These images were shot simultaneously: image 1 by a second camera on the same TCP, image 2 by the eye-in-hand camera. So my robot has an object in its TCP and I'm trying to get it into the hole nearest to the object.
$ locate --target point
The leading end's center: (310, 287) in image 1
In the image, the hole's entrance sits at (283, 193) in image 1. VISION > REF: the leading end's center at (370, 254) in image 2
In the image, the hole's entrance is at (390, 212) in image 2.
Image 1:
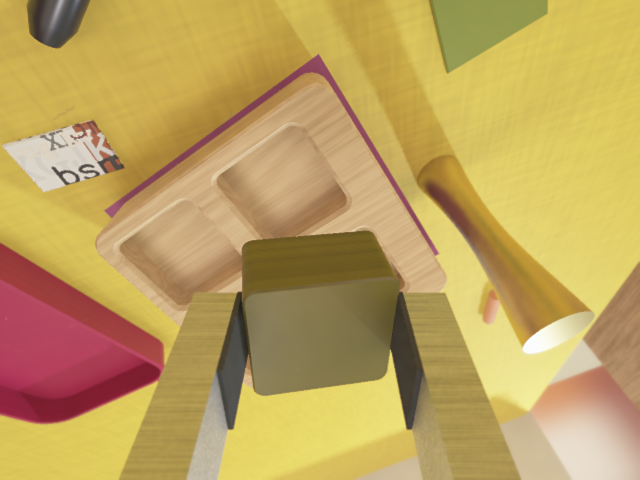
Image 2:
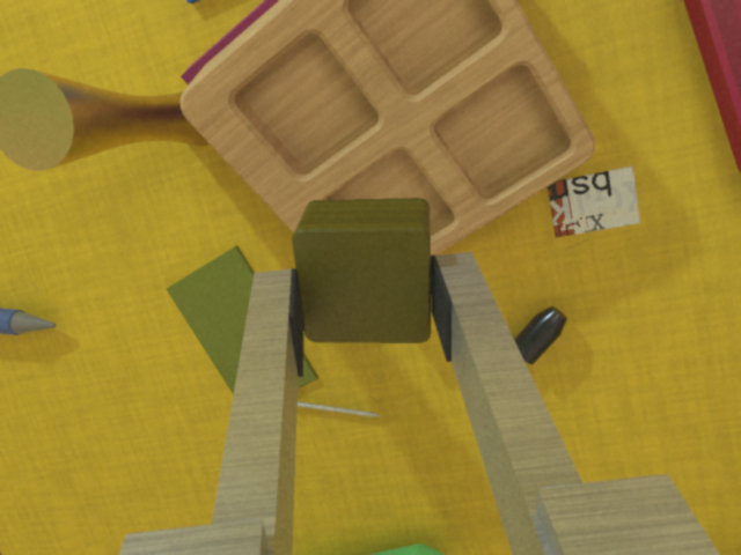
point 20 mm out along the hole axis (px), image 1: (283, 216)
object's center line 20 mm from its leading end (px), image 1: (322, 338)
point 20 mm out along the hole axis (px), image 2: (392, 239)
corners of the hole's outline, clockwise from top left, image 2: (320, 204), (402, 147), (458, 221), (379, 270)
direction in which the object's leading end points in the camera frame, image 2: [0.09, -0.49, 0.87]
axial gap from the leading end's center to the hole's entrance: 46.3 mm
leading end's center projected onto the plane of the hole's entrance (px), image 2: (369, 188)
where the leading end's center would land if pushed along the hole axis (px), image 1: (303, 218)
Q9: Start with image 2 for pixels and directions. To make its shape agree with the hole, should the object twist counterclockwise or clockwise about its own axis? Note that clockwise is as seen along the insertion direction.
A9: counterclockwise
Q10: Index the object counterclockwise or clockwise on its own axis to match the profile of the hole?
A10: counterclockwise
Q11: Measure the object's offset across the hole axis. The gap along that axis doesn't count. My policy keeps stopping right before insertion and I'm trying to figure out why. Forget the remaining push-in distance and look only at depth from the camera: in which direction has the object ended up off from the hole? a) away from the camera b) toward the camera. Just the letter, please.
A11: b
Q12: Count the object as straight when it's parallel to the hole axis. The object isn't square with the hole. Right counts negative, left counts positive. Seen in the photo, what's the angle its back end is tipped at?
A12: 5°
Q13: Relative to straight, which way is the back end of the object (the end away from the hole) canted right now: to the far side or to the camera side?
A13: Camera side
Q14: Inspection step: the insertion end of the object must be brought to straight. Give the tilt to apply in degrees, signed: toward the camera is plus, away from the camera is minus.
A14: 4°
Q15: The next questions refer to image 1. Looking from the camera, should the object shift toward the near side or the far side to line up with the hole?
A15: Near side
